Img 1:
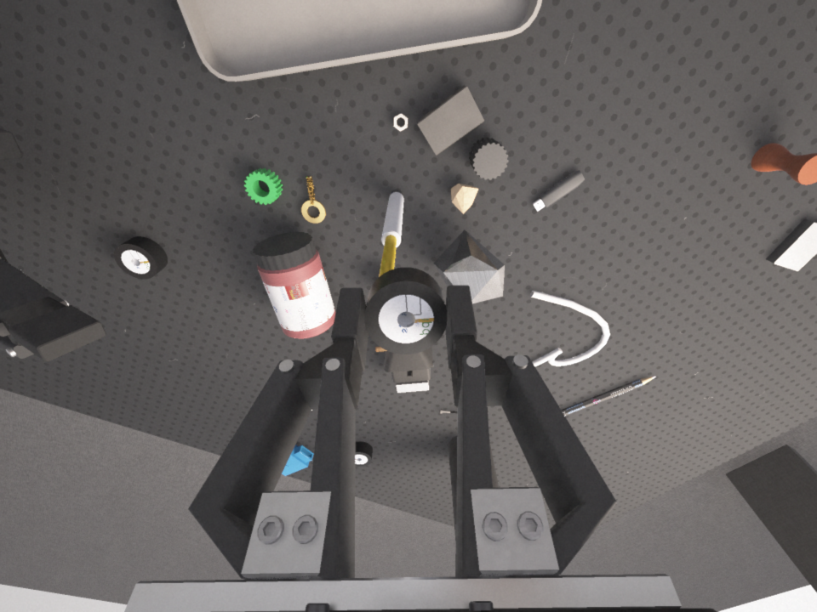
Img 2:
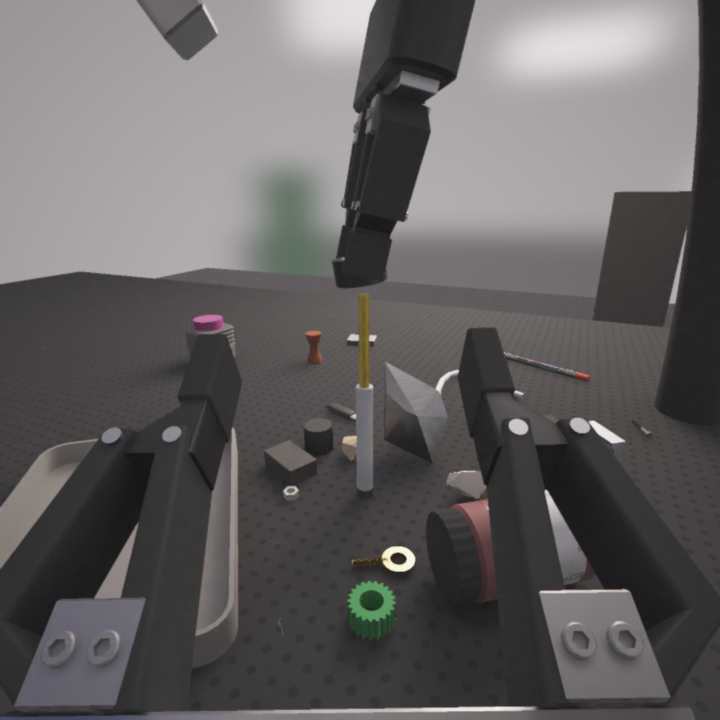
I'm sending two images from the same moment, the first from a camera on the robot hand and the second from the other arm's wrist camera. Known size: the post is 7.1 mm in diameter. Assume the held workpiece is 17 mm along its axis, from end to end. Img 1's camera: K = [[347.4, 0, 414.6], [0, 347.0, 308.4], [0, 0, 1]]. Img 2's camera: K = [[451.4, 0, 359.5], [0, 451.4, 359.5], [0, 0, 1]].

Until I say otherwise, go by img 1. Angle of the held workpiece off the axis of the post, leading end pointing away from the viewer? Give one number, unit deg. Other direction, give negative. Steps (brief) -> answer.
If it were straight, the held workpiece would be seen about 34° from end-on
It's seen about 25° from end-on
Its rear end leans 34 - 25 = 9° toward the viewer, so its leading end points away from the viewer
Answer: 9
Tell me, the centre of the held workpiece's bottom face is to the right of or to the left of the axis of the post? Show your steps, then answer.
Leading end at (405, 302), post at (383, 295)
Gap along the axis ≈ 5.4 mm
Pushed straight on, it lands at (405, 295)
Its miss has a component of 22.1 px to the right
Scale that way ≈ 2.18 px/mm
Offset = 22.1 / 2.18 = 10.1 mm
Answer: right
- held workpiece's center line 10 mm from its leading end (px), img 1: (405, 312)
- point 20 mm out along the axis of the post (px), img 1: (380, 321)
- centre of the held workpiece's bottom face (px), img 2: (361, 282)
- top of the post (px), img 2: (363, 294)
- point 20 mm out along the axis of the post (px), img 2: (363, 261)
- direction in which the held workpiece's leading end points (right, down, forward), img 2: [0.16, 0.93, 0.32]
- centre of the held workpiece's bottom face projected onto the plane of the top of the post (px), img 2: (362, 290)
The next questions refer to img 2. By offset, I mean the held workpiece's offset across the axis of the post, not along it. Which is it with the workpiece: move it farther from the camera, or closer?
Move it closer to the camera, 10.1 mm.
